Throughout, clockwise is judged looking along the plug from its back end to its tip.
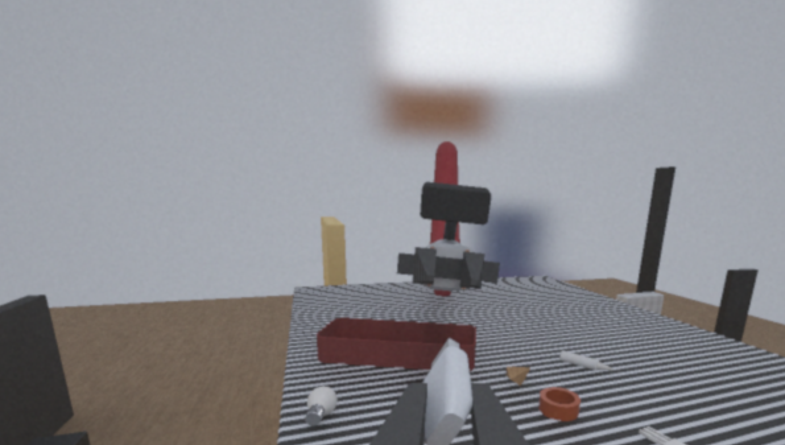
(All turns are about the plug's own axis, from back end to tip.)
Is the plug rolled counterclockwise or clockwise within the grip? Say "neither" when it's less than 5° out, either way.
Clockwise
